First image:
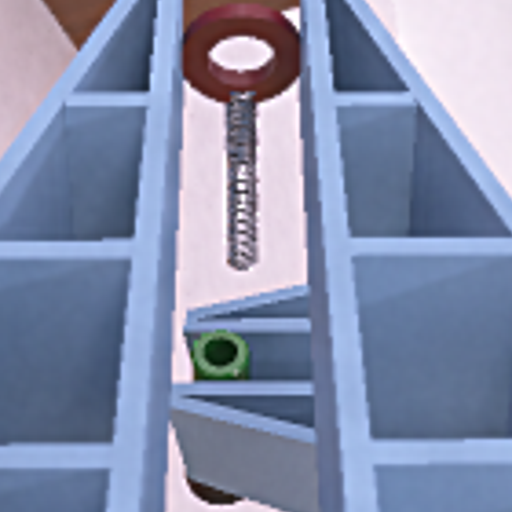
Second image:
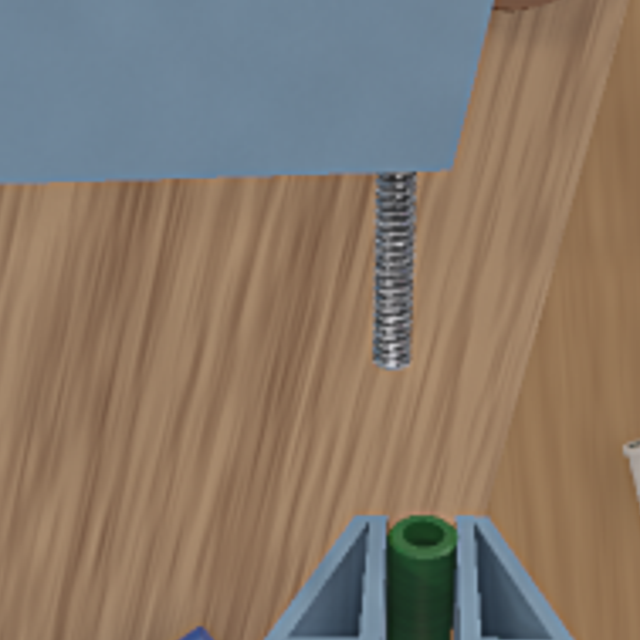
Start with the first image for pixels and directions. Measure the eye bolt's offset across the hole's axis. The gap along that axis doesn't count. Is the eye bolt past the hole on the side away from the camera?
No
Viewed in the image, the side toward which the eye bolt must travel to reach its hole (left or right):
Left
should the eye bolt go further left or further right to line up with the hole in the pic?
further left
